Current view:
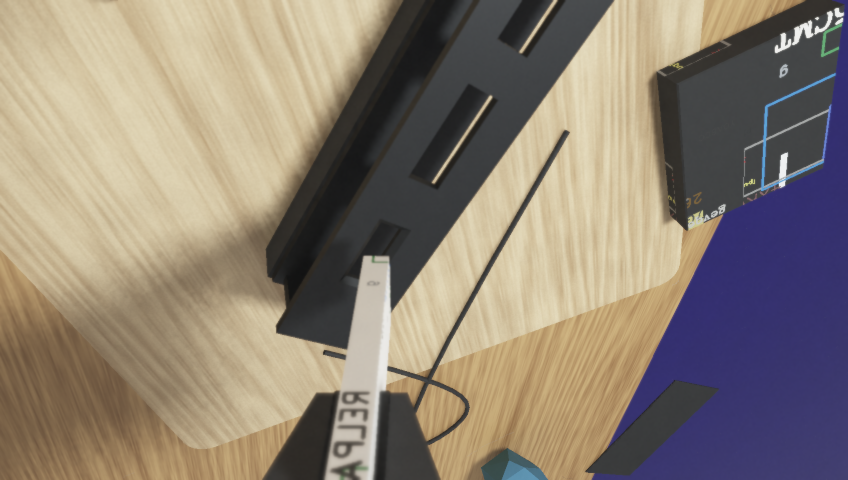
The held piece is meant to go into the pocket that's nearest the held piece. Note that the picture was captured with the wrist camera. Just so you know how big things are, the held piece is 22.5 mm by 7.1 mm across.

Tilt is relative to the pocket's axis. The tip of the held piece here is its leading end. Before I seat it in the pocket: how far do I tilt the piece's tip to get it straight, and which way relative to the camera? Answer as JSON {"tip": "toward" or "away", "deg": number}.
{"tip": "toward", "deg": 12}

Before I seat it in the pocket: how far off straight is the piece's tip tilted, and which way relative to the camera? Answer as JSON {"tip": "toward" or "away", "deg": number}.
{"tip": "away", "deg": 12}

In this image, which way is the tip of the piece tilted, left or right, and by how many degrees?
Right, 12 degrees

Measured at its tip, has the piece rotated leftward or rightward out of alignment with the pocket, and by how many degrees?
Rightward, 12°

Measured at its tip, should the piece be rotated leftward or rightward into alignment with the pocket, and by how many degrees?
Leftward, 12°

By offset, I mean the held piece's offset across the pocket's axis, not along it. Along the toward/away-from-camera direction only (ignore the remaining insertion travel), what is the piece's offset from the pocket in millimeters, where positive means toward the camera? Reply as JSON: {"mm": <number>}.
{"mm": 6}

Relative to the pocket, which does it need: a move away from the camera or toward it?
away

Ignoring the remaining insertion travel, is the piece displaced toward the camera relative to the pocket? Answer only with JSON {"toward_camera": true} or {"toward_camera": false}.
{"toward_camera": true}

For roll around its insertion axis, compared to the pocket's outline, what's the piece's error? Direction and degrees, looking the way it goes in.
Counterclockwise 31°

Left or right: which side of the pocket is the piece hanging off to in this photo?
left

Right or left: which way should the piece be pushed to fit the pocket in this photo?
It should be pushed to the right.
